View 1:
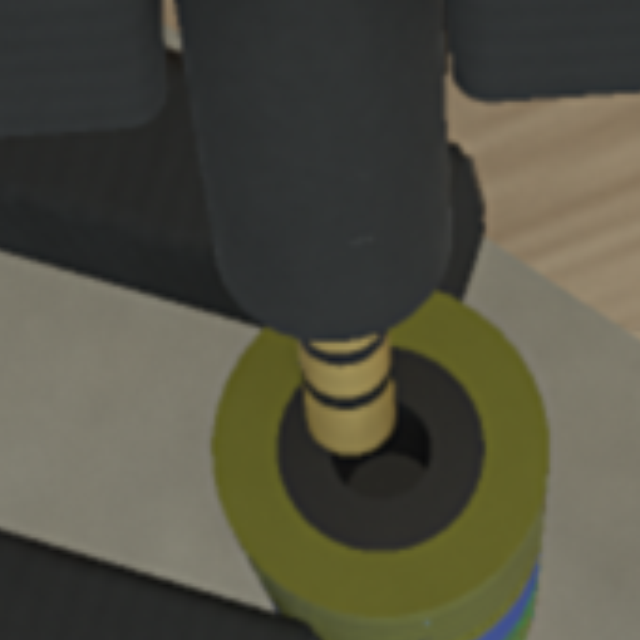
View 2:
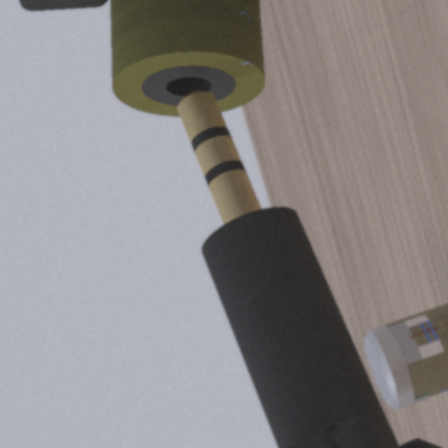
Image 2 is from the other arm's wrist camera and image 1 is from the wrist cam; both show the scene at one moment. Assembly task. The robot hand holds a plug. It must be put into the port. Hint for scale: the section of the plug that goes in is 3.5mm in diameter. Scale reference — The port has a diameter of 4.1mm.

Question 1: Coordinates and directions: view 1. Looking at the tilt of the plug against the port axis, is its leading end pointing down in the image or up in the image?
down
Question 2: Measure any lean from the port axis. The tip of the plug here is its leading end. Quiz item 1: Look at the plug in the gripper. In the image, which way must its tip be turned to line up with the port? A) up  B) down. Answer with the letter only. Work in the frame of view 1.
A
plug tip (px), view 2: [194, 98]
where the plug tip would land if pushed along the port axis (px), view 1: [353, 429]
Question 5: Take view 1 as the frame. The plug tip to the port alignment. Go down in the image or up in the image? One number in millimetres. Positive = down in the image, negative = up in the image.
0.8
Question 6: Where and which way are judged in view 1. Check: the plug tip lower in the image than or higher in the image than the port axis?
higher
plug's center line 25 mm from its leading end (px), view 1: [315, 67]
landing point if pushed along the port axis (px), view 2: [193, 79]
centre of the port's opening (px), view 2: [188, 86]
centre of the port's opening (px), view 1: [380, 448]
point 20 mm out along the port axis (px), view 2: [198, 301]
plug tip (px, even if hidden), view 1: [351, 421]
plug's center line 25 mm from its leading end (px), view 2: [298, 351]
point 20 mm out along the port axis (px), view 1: [361, 355]
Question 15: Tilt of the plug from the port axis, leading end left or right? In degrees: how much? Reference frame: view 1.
right, 0.6°
